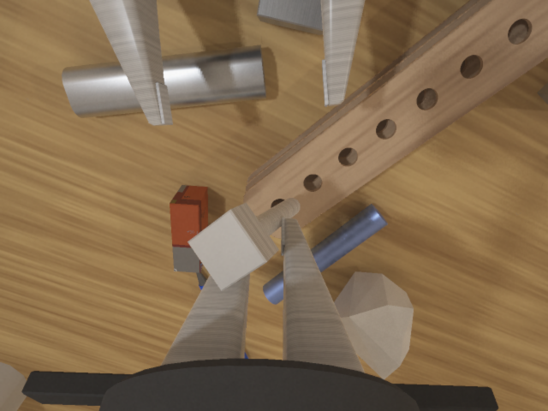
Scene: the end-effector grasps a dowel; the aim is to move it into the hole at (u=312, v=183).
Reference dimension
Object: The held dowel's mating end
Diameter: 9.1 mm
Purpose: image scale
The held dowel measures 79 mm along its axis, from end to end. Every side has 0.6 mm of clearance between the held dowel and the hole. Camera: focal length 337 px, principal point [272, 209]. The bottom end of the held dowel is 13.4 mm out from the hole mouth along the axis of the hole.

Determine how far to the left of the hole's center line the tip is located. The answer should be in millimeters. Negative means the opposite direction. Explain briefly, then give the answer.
Tip at [291, 206], hole at [312, 183]
Gap along the axis ≈ 13.4 mm
Pushed straight in, it lands at [290, 196]
Its miss has a component of 24.1 px to the left
Scale that way ≈ 1.83 px/mm
Offset = 24.1 / 1.83 = 13.2 mm
So: 13.2
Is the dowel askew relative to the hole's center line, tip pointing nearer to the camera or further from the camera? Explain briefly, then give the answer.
Tip at [291, 206]
50 mm back along its center line: [258, 228]
If it were straight, that would be at [297, 261]
The difference has a component of 33.6 px nearer to the camera
At about 2.24 px/mm, that's 33.6 / 2.24 = 15.0 mm
Its tail end leans asin(15.0 / 50) = 17° that way, so its tip points further from the camera
So: Further
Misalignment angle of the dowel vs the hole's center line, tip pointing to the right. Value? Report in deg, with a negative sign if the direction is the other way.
14
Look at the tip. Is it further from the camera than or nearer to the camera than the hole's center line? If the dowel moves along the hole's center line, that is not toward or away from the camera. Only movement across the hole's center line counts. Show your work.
Tip at [291, 206], hole at [312, 183]
Gap along the axis ≈ 13.4 mm
Pushed straight in, it lands at [290, 196]
Its miss has a component of 8.9 px further from the camera
Scale that way ≈ 1.68 px/mm
Offset = 8.9 / 1.68 = 5.3 mm
So: Further
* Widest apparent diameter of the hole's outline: 19 px
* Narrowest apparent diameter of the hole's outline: 17 px
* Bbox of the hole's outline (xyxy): [303, 174, 322, 191]
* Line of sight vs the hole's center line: 22 degrees
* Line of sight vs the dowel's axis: 18 degrees
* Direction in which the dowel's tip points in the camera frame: [0.30, -0.18, 0.94]
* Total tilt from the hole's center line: 23 degrees
